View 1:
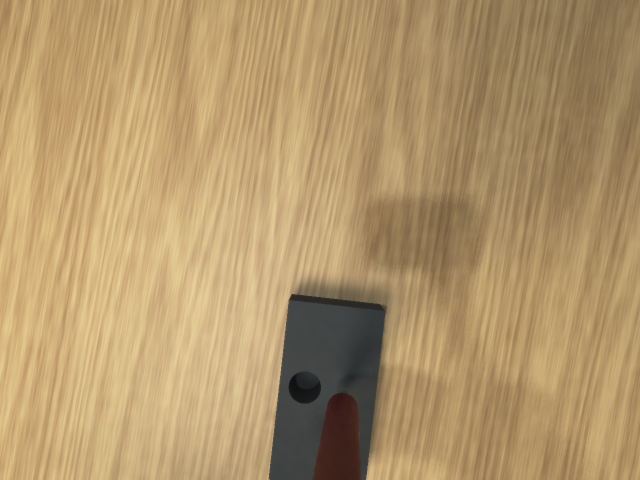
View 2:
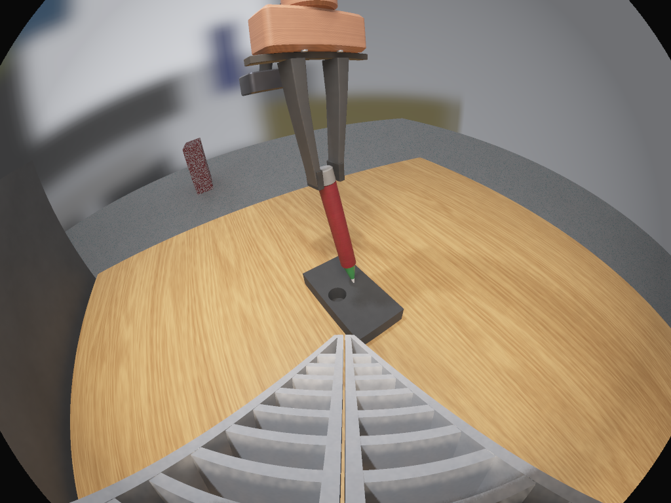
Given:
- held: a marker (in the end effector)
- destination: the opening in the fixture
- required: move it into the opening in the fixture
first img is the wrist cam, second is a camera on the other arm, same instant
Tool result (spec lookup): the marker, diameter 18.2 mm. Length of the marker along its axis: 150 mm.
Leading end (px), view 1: (344, 389)
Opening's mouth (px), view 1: (304, 387)
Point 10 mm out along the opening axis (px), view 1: (304, 394)
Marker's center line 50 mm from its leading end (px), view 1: (341, 421)
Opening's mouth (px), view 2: (337, 294)
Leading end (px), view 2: (353, 282)
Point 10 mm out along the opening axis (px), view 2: (336, 289)
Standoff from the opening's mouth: 2 mm
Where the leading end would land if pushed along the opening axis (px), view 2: (353, 283)
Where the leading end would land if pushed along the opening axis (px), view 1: (343, 388)
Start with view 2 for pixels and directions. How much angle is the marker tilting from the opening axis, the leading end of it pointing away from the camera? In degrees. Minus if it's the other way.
-3
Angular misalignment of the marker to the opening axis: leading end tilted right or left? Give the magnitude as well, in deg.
Right, 9°
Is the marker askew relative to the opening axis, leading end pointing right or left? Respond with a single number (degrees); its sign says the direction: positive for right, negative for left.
9
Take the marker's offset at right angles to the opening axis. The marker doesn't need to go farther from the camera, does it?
No, it doesn't.
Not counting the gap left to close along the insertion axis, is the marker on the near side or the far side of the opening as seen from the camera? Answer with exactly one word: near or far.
far
